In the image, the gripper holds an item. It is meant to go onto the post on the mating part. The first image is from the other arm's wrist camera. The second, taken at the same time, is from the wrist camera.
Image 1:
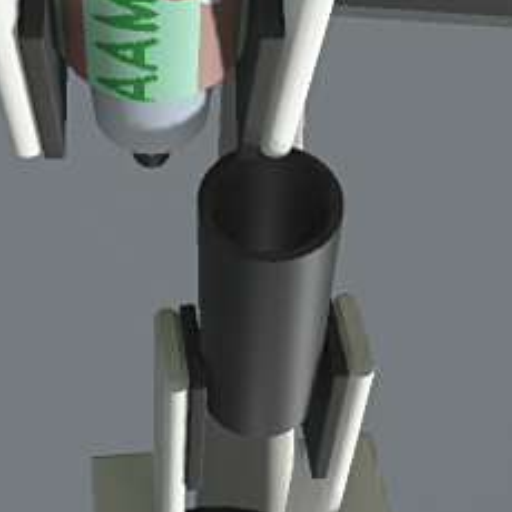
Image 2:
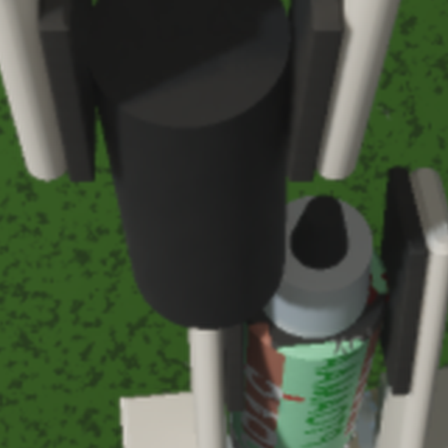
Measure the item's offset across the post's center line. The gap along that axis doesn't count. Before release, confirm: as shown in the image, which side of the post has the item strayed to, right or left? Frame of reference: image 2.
Left
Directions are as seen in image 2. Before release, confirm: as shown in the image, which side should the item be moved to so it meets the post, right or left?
Right
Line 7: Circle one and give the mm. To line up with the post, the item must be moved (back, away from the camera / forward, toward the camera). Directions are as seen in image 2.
Back, away from the camera, 8.3 mm
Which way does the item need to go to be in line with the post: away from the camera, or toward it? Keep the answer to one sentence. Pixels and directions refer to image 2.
It needs to go away from the camera.
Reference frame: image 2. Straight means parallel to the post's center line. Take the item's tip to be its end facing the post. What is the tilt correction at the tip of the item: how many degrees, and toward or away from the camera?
1.9° toward the camera
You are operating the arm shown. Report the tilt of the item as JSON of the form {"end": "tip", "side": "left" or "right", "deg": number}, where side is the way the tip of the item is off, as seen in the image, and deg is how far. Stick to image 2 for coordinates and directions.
{"end": "tip", "side": "right", "deg": 2.0}
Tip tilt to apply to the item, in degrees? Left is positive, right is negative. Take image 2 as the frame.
+2.0°
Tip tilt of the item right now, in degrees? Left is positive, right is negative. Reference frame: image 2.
-2.0°
